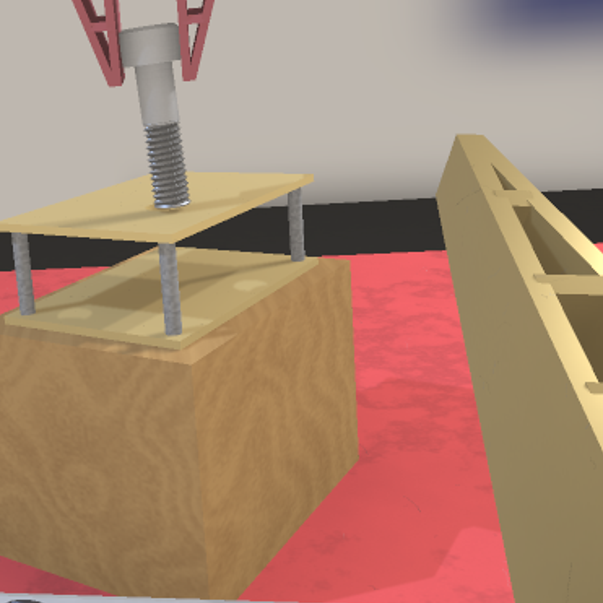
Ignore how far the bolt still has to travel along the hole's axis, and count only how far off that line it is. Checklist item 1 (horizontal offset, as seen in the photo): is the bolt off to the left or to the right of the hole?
Right
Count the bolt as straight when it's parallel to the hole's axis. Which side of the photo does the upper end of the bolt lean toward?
The left.
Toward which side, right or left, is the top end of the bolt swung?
left
